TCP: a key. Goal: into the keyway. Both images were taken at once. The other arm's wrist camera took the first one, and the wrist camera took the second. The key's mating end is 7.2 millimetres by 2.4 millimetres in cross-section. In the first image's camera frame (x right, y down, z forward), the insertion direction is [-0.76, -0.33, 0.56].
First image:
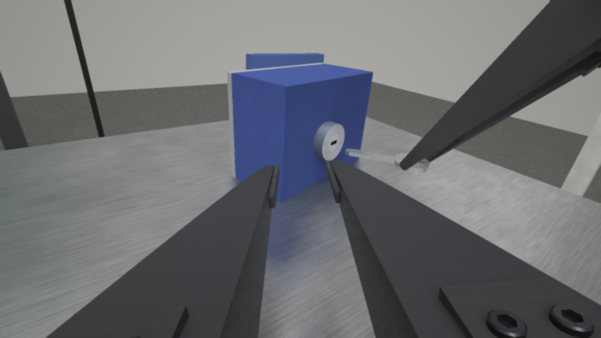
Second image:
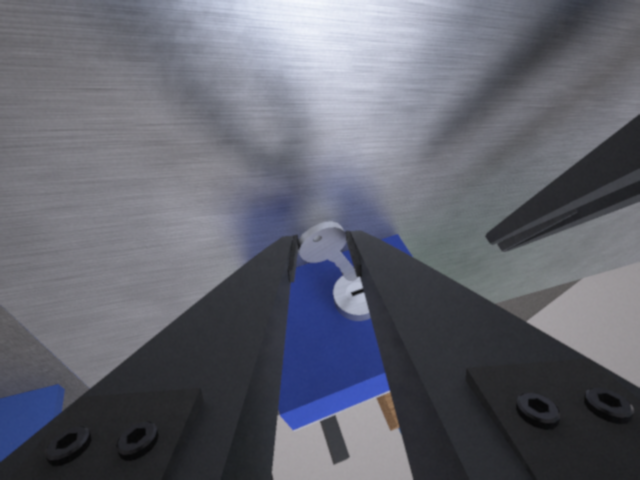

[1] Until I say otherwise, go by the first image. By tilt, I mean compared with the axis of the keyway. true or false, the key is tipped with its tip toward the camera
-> true

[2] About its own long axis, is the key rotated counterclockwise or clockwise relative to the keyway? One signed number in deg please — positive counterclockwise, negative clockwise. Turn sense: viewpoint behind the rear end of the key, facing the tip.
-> 2.4

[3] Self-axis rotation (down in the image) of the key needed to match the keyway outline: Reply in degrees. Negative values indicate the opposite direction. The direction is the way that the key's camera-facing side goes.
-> -2.4

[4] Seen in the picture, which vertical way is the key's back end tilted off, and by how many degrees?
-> Up, 9.4°

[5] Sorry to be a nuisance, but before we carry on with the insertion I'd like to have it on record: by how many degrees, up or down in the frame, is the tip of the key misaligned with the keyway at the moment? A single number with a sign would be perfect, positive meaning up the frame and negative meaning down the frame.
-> -9.4°

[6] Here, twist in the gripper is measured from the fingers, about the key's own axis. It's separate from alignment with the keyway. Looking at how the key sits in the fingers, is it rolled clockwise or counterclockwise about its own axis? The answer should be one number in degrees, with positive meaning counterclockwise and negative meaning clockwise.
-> 19.9

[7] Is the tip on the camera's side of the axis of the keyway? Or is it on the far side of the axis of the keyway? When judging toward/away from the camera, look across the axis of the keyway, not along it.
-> Far side

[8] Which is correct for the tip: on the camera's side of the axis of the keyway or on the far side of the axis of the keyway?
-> Far side
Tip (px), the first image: [345, 151]
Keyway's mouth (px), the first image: [333, 142]
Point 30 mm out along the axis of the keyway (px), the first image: [370, 155]
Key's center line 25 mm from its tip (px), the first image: [381, 157]
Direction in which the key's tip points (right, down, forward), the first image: [-0.94, -0.19, 0.27]
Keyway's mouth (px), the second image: [357, 292]
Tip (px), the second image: [354, 278]
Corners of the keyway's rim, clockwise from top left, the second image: [350, 292], [362, 288], [364, 292], [352, 296]
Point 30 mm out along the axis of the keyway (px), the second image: [359, 263]
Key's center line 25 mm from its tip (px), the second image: [337, 260]
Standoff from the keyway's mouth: 10 mm
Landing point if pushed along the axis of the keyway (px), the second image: [353, 287]
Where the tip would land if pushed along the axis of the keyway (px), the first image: [334, 146]
